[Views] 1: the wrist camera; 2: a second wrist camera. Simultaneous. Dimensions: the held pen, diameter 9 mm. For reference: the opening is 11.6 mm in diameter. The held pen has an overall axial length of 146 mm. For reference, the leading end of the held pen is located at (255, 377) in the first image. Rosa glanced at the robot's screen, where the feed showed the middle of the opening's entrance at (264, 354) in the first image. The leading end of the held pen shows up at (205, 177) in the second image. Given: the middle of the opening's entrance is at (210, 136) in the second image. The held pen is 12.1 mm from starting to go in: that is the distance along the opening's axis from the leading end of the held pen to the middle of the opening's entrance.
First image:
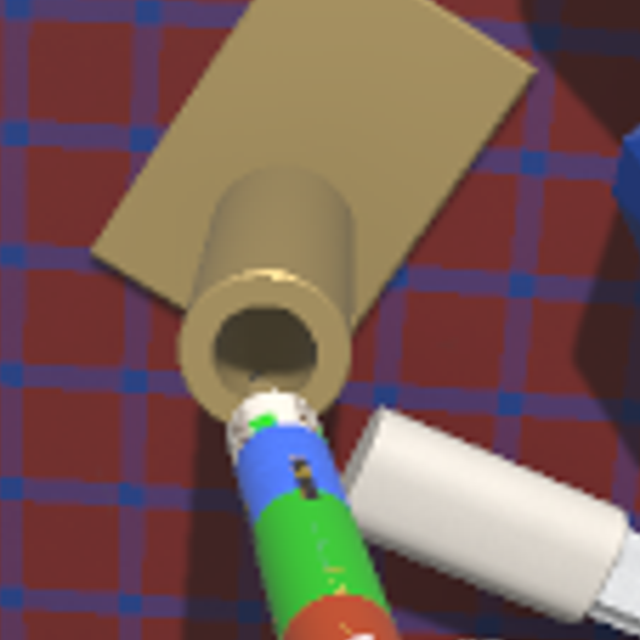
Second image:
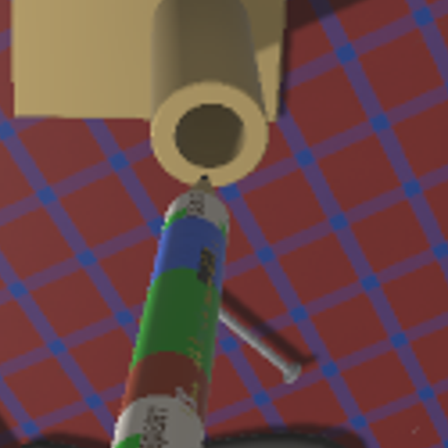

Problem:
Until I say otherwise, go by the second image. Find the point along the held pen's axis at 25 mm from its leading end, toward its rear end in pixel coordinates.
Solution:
(194, 241)

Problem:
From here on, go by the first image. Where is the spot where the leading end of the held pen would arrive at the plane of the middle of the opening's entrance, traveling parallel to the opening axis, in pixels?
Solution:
(261, 340)

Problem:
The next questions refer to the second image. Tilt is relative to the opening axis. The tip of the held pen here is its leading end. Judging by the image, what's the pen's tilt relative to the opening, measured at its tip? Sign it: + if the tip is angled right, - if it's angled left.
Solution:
5°

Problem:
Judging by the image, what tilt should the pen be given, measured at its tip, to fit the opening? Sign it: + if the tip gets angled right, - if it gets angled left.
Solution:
-5°

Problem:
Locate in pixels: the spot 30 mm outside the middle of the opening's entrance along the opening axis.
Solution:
(218, 228)

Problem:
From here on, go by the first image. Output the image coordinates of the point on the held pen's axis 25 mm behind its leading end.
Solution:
(281, 461)

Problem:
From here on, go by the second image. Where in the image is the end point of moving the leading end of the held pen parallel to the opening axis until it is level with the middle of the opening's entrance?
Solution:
(202, 142)

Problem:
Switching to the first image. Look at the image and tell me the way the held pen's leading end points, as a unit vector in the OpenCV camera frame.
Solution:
[-0.19, -0.40, 0.90]

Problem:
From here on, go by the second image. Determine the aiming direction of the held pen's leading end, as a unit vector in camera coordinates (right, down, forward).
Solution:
[0.16, -0.35, 0.92]

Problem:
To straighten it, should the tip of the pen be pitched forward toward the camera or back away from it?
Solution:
The tip should be pitched forward toward the camera.

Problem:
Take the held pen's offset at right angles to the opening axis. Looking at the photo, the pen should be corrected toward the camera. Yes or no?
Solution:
Yes

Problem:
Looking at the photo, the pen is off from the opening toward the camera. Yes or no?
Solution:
No

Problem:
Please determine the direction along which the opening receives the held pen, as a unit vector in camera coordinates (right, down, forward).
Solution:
[0.06, -0.46, 0.89]

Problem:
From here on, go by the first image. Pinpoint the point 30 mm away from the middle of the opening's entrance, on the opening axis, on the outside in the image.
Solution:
(249, 455)
